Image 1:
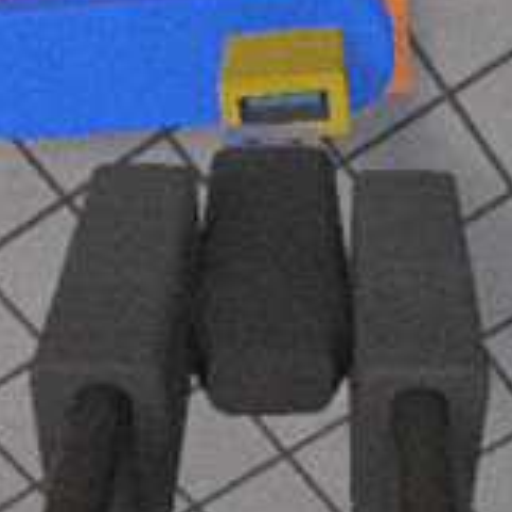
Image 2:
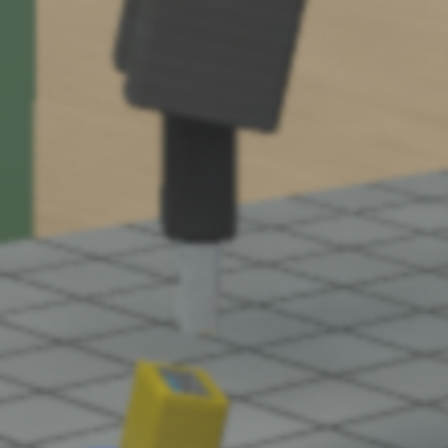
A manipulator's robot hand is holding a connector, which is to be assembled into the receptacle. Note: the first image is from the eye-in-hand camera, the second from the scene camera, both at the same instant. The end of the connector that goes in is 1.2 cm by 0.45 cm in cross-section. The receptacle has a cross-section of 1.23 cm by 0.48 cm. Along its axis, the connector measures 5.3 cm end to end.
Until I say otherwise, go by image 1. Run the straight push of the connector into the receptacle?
Not yet. Swing the connector's back end 11° away from the camera, pivoting on its leading end. Twist it 7° counterclockwise, as seen from its back end. Shift the connector 1.2 mm right. Then slide it straight in.
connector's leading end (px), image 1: [273, 141]
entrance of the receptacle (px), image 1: [284, 108]
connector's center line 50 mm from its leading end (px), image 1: [271, 364]
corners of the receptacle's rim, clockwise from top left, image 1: [235, 97], [328, 89], [331, 120], [240, 128]
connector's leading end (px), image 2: [196, 325]
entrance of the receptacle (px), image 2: [183, 382]
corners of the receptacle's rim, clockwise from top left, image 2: [156, 366], [191, 372], [211, 397], [174, 392]
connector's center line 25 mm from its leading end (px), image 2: [199, 133]
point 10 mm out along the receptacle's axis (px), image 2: [199, 308]
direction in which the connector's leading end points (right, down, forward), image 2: [-0.05, 0.98, 0.19]
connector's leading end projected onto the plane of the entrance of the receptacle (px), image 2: [184, 384]
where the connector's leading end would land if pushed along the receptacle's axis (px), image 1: [275, 108]
